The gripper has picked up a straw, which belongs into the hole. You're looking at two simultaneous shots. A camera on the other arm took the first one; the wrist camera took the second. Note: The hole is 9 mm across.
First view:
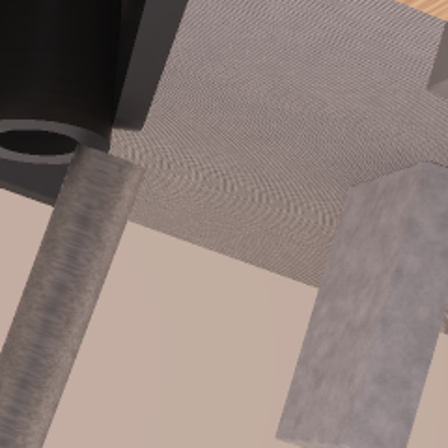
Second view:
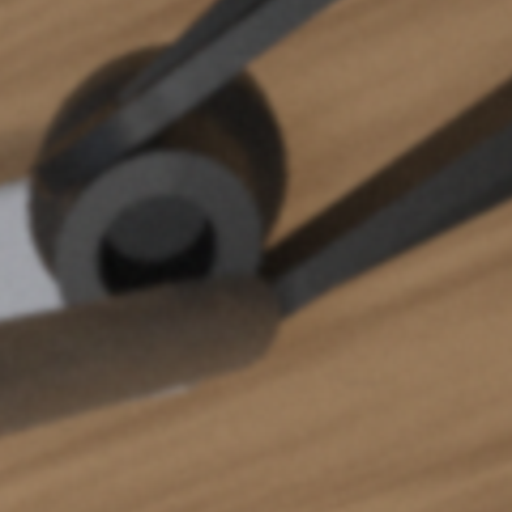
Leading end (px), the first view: (111, 157)
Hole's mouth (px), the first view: (36, 142)
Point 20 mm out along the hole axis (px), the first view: (19, 334)
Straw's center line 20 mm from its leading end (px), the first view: (43, 341)
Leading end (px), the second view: (231, 323)
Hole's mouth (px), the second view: (156, 254)
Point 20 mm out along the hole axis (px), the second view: (157, 293)
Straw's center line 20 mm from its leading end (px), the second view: (143, 344)
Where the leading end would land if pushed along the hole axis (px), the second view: (230, 320)
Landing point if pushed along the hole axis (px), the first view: (112, 143)
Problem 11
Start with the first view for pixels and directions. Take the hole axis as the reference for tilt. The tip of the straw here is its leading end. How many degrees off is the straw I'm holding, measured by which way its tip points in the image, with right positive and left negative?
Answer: 15.5°
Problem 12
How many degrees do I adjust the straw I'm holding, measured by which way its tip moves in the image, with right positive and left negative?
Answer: -15.5°
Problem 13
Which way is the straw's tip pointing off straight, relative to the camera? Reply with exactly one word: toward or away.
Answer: toward
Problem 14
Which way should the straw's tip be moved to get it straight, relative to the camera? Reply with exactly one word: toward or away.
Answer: away
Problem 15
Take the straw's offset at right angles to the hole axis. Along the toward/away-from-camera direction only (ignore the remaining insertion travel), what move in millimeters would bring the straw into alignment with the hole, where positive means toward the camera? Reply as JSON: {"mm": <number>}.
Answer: {"mm": -1.6}
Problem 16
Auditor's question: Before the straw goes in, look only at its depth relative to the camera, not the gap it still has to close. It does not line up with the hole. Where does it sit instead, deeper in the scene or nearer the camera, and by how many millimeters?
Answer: Nearer the camera, 1.6 mm
